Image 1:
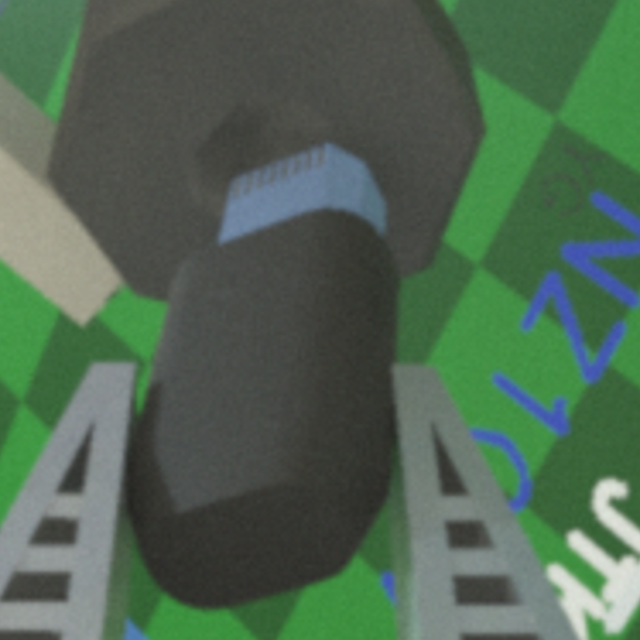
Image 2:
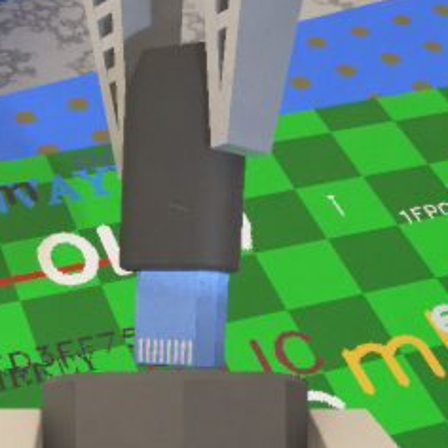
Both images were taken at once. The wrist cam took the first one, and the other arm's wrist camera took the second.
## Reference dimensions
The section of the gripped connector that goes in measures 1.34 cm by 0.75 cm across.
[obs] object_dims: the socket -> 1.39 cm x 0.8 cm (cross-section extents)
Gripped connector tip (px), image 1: (299, 194)
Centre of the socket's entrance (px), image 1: (250, 155)
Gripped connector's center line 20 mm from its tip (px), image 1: (280, 321)
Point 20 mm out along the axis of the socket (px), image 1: (247, 282)
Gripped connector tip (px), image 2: (174, 366)
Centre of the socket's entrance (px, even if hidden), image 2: (178, 375)
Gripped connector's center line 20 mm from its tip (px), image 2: (180, 234)
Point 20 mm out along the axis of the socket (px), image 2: (178, 240)
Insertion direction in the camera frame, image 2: [0.00, 1.00, 0.03]
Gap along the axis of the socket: 1.7 mm
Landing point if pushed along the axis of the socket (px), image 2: (174, 376)
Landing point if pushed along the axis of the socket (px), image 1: (299, 184)

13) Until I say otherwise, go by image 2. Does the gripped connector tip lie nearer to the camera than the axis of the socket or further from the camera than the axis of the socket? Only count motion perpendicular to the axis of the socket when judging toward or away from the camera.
Further

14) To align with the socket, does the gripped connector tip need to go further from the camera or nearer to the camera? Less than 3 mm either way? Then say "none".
Nearer

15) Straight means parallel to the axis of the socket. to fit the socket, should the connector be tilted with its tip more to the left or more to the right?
right

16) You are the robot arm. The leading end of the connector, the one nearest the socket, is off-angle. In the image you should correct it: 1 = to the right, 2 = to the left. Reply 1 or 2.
1

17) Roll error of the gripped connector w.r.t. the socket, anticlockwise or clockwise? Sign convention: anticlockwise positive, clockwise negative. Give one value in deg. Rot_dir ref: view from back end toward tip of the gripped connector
-26

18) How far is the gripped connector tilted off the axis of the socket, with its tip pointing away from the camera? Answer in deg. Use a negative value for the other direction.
+5

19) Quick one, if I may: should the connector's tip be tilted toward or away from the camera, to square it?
Toward
